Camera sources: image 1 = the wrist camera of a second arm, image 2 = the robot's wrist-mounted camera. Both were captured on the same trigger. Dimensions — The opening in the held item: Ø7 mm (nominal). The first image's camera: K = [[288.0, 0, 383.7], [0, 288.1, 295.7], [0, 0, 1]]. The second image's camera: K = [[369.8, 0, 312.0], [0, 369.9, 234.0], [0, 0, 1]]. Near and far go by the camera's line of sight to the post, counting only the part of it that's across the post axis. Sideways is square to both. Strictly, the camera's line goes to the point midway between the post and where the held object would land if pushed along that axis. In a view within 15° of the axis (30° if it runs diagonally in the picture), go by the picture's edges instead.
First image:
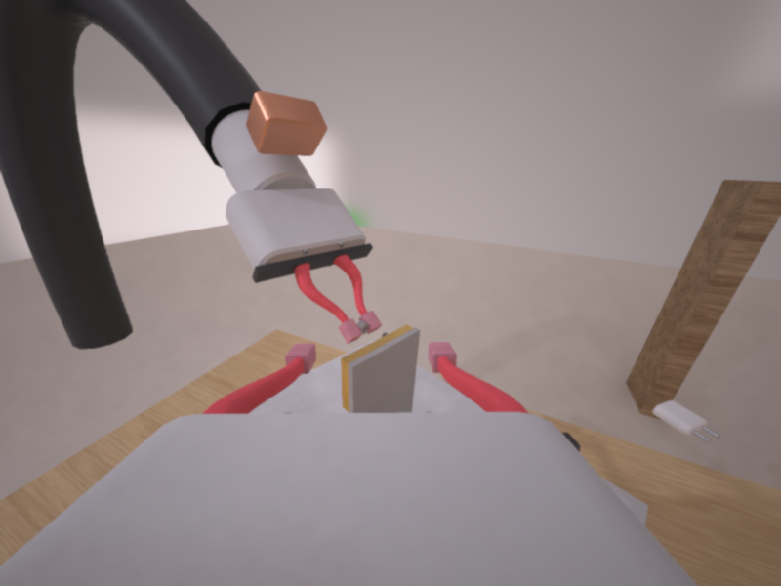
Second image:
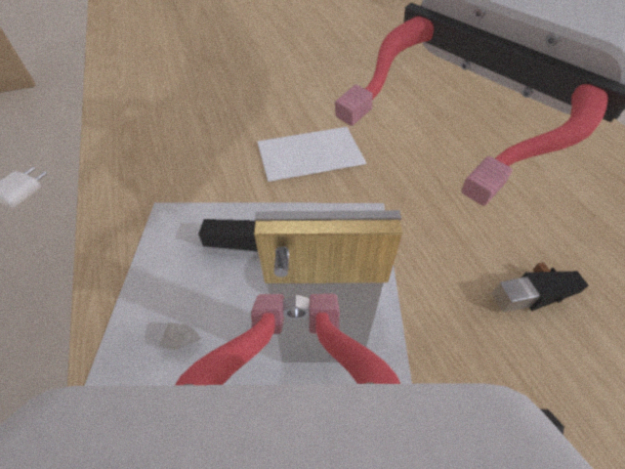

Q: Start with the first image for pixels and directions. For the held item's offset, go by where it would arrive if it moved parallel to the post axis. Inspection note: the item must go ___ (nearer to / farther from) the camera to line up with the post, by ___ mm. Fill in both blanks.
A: Farther from, 6 mm
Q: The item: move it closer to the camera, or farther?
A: Farther
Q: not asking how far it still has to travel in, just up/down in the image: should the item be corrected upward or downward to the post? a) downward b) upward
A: b
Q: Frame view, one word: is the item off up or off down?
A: down
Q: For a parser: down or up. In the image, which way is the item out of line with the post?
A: down
